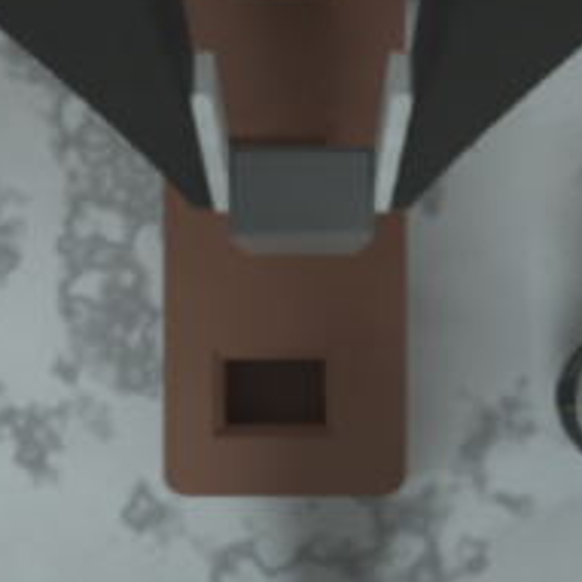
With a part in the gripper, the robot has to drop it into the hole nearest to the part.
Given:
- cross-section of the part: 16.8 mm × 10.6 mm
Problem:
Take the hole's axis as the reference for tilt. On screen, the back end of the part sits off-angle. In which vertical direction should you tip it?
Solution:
Up
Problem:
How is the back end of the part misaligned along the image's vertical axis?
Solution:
Tilted down
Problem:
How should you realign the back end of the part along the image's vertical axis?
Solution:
Tilt it up
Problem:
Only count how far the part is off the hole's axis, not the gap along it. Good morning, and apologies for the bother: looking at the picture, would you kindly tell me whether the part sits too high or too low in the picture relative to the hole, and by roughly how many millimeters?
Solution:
Too low, by 11.6 mm
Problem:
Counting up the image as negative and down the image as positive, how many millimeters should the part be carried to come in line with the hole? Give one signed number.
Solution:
-11.6 mm
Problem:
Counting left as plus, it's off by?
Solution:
-4.4 mm
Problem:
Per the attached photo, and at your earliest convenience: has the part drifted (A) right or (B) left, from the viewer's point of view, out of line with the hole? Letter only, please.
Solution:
A
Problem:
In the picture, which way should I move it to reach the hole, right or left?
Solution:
left
